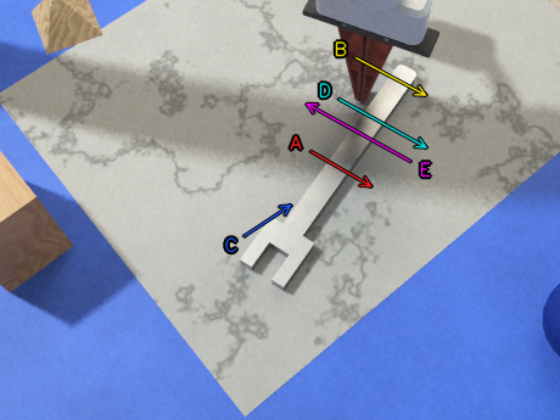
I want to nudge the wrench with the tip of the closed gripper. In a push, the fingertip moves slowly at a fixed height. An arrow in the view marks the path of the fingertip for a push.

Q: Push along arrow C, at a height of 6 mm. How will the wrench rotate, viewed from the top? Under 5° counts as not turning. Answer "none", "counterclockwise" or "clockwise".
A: none
